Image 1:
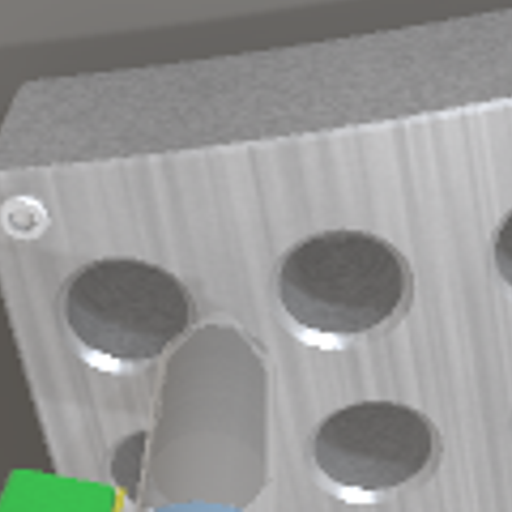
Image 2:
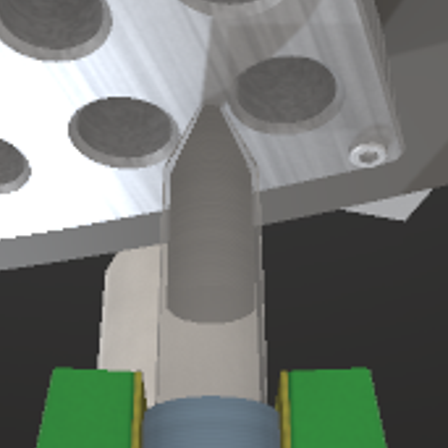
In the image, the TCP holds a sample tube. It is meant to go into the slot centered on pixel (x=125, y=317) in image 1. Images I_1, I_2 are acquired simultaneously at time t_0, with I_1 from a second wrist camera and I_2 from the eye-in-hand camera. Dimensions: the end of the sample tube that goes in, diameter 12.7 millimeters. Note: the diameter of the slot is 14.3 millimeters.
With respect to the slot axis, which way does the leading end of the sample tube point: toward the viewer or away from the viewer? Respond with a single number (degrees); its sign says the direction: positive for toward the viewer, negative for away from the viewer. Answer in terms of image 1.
-3
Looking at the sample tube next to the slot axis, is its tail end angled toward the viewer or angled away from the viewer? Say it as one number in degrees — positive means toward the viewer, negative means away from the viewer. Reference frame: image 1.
3
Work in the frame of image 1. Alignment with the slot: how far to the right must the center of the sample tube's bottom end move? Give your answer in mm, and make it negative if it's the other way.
-11
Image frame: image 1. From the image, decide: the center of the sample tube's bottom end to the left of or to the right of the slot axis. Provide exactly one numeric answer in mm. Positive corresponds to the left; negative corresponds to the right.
-11
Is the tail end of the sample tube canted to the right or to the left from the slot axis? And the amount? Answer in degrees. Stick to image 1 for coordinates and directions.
0 degrees
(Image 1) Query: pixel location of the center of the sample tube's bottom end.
[219, 323]
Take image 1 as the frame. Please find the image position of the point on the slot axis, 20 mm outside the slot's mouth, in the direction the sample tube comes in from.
[106, 413]
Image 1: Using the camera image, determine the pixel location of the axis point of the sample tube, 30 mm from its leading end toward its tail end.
[209, 467]
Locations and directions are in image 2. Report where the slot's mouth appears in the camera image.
[287, 97]
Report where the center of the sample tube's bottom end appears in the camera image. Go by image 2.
[211, 106]
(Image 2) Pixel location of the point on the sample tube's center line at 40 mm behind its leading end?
[211, 370]
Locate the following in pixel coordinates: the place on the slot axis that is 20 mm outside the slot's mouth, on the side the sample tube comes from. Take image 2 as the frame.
[296, 214]
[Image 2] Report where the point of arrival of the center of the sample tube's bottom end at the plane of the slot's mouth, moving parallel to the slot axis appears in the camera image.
[211, 104]
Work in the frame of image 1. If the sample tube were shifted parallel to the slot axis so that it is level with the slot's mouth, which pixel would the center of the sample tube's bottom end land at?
[219, 322]
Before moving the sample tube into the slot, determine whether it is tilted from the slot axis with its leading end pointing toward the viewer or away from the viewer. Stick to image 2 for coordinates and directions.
Toward
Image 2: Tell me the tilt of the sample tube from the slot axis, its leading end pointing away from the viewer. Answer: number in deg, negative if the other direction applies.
-3
